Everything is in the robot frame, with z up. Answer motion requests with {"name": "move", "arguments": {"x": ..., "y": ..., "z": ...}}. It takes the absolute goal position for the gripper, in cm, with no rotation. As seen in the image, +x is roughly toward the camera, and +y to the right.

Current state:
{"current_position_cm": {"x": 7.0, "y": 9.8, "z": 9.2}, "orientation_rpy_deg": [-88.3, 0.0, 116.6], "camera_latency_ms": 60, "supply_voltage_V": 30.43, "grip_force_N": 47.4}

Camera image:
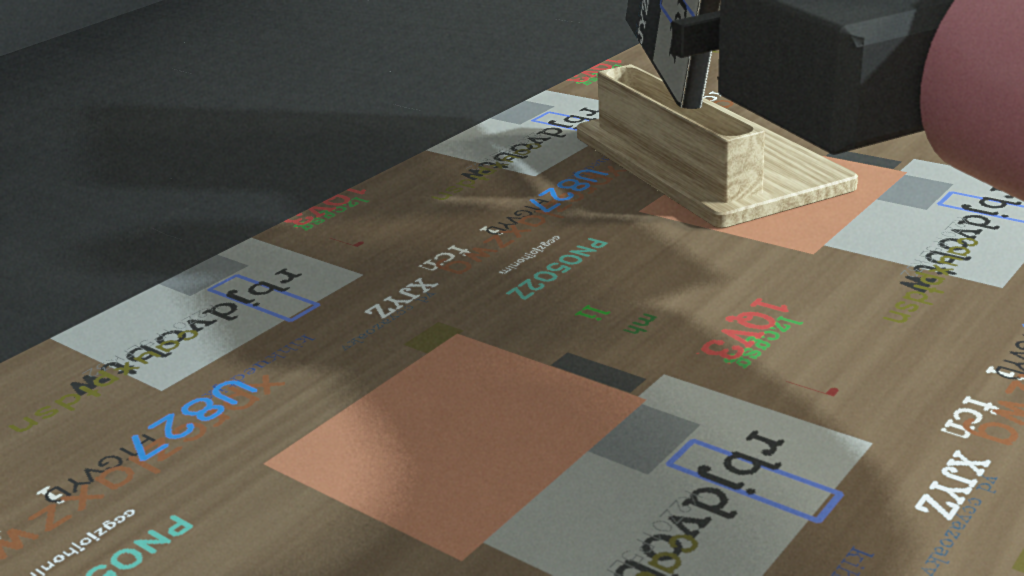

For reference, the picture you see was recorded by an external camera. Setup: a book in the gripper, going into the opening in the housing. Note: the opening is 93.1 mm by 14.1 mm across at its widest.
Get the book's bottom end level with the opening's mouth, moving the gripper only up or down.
{"name": "move", "arguments": {"x": 7.0, "y": 9.8, "z": 7.9}}
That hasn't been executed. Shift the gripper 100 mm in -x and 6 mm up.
{"name": "move", "arguments": {"x": -3.0, "y": 9.8, "z": 9.8}}
